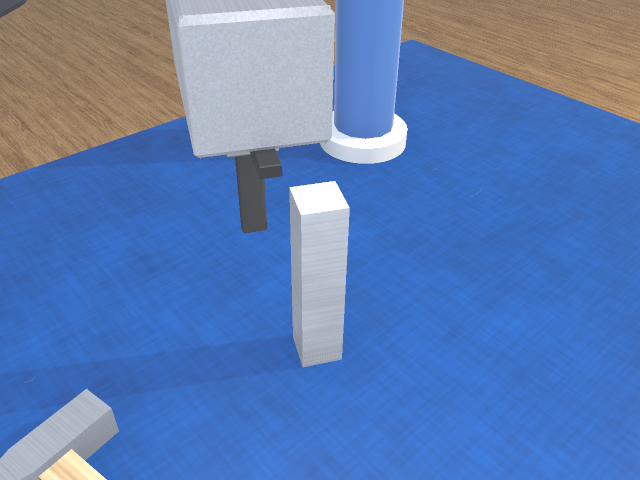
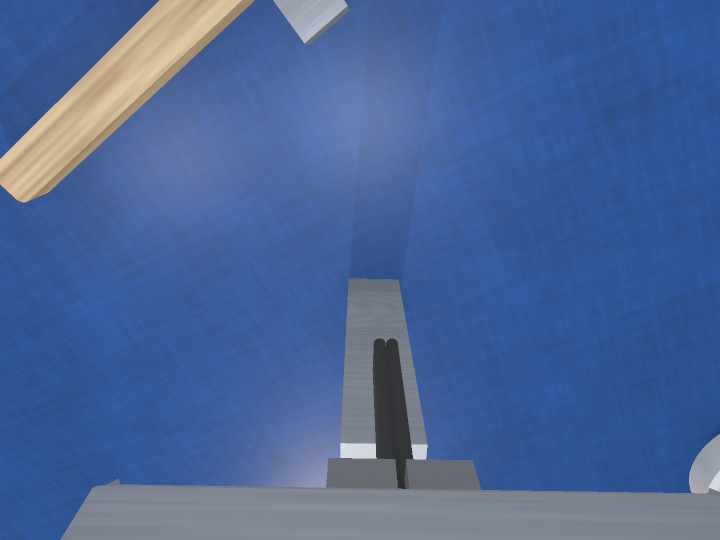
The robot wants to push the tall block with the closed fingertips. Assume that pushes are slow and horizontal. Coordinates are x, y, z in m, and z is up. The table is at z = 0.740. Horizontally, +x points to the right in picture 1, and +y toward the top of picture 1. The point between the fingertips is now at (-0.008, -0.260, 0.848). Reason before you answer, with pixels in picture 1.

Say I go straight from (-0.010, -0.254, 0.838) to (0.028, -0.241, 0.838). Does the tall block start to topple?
Center of mass: (317, 280)
Path: (253, 237) to (319, 223)
The push is 0.098 m up, and the edge of the base is 0.014 m past the center of mass.
Tipping takes table friction over about 0.1, and most tables have more.
Answer: Yes.
